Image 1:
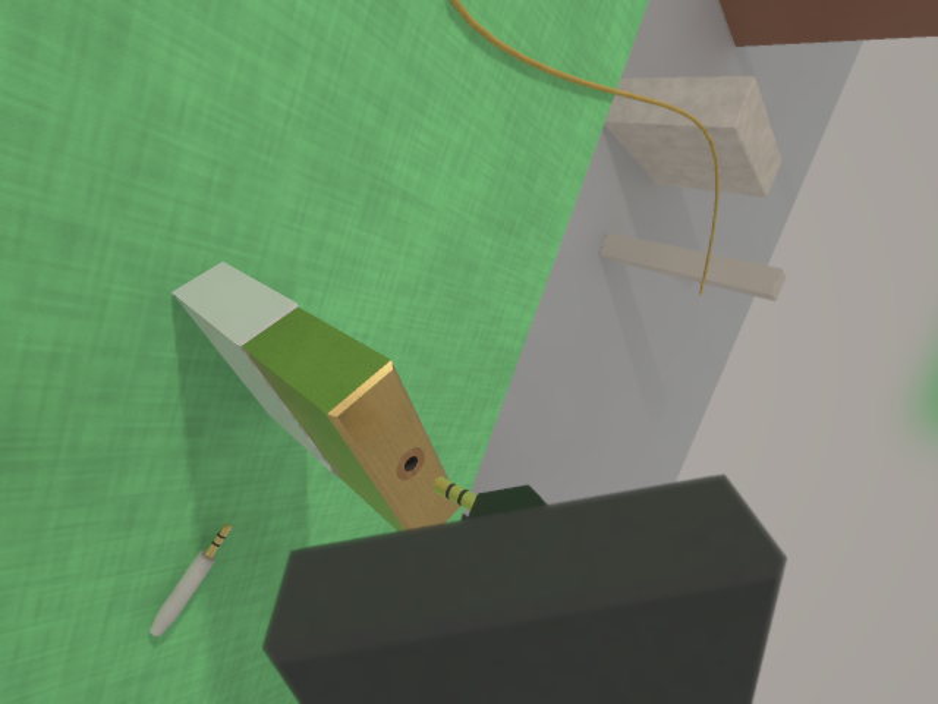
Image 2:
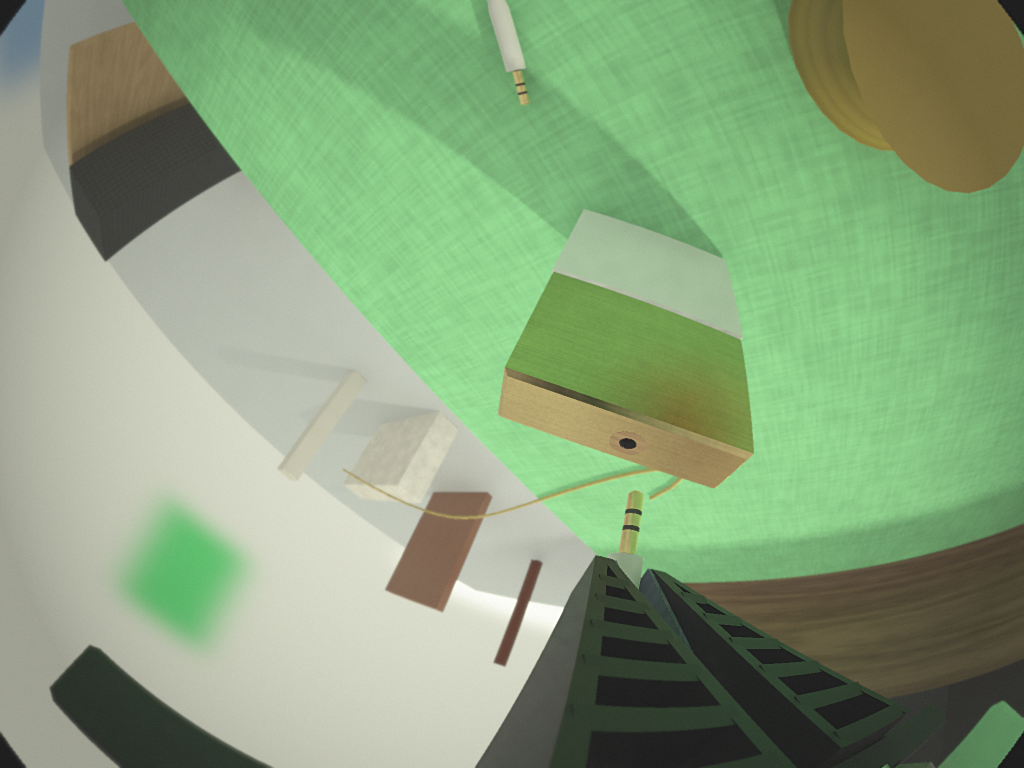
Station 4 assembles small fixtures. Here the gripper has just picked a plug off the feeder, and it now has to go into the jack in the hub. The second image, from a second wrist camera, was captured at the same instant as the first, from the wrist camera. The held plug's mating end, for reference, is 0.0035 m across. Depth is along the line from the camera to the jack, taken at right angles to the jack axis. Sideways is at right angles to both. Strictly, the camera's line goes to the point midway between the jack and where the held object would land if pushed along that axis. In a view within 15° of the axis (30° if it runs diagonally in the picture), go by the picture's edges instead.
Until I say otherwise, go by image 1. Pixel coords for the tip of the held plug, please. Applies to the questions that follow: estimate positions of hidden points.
(437, 483)
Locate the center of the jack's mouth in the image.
(410, 463)
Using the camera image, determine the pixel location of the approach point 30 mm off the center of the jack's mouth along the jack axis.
(503, 533)
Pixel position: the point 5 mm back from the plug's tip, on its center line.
(453, 492)
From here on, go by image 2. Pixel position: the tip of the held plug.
(636, 492)
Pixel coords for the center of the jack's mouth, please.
(627, 443)
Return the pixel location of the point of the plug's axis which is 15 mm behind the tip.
(625, 562)
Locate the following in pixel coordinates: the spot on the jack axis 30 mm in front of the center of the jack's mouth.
(600, 568)
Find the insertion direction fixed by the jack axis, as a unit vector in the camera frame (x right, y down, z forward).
[0.33, -0.70, 0.63]
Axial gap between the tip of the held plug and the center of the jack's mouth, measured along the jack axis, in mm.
12 mm
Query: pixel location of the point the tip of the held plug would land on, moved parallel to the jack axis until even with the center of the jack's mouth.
(644, 446)
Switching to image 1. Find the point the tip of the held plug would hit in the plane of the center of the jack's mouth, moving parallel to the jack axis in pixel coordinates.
(403, 457)
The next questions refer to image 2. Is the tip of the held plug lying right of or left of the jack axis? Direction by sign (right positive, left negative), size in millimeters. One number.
+4
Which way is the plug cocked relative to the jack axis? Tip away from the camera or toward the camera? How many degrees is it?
Toward, 7 degrees
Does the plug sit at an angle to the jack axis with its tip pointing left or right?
Left
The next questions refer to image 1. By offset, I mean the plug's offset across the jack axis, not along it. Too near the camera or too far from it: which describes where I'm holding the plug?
Too near the camera.
